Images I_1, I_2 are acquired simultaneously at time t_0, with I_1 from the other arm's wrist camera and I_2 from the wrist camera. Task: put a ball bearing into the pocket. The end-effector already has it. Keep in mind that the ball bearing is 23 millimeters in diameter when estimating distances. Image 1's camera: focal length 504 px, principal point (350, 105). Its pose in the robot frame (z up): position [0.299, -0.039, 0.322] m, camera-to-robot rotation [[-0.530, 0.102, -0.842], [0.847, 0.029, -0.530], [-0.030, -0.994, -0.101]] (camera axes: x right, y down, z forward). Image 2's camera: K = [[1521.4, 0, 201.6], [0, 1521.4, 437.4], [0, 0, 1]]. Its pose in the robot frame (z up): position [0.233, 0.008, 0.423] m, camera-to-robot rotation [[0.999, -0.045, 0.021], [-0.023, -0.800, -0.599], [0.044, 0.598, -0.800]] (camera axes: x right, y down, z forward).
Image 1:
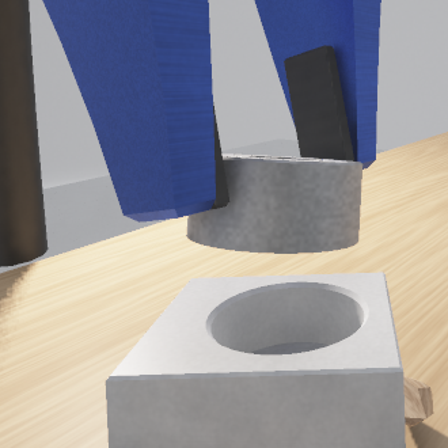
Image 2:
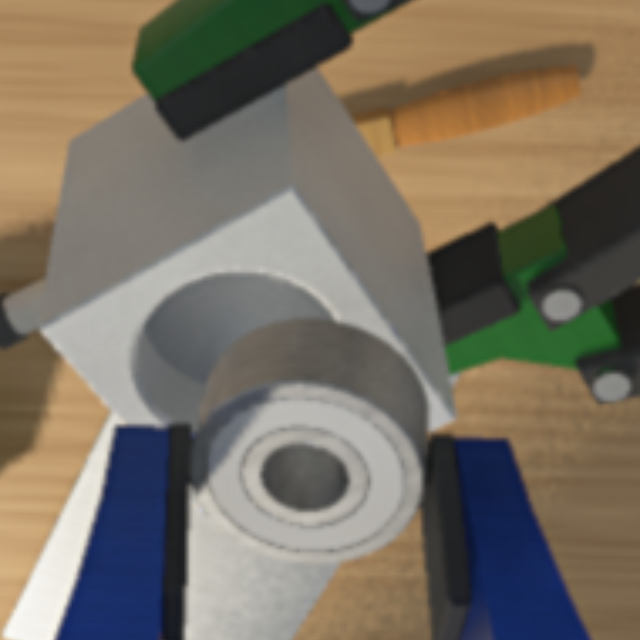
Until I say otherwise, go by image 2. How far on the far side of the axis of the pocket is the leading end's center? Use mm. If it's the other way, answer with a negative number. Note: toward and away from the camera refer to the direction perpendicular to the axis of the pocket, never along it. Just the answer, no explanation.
-4.0
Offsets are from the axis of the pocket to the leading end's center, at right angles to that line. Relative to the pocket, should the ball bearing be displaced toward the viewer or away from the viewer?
Away from the viewer
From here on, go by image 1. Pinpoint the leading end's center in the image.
(274, 235)
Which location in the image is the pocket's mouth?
(288, 312)
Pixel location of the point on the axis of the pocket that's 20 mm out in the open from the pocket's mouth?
(284, 183)
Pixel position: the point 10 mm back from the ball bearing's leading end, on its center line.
(279, 161)
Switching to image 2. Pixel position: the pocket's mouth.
(240, 362)
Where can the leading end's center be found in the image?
(315, 412)
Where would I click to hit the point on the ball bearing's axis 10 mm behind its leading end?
(305, 474)
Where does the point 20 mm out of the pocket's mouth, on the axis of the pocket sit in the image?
(242, 479)
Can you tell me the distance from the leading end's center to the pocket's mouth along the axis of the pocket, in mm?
14.6
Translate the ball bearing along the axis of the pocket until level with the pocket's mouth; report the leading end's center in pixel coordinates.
(309, 330)
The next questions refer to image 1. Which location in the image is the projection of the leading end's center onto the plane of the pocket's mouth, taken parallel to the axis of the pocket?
(278, 341)
